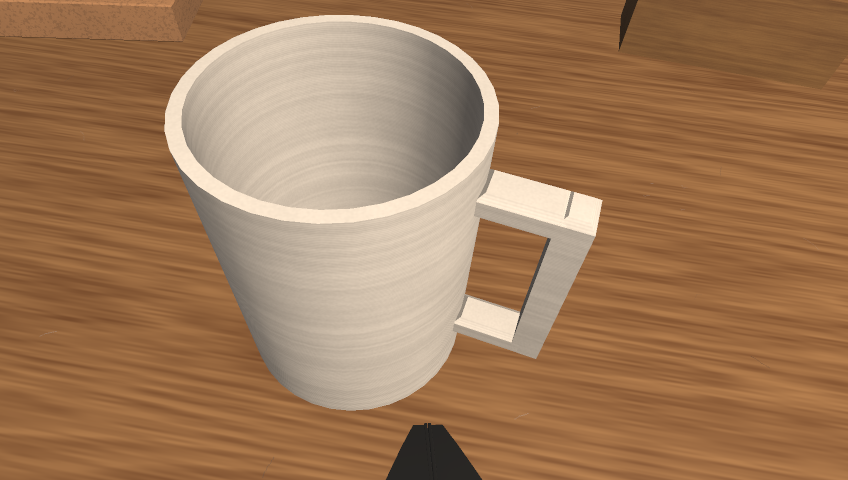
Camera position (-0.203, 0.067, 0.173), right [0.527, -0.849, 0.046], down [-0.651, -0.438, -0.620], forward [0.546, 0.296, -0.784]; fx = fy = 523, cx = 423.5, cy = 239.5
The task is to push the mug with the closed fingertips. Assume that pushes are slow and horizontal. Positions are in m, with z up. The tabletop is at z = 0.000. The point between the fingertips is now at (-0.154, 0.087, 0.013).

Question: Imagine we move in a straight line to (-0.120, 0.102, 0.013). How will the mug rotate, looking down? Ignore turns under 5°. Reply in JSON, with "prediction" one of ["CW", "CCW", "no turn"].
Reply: {"prediction": "CCW"}

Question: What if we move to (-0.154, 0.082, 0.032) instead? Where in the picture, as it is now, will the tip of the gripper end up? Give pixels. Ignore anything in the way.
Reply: (447, 421)

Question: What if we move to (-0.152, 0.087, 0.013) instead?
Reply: (431, 426)
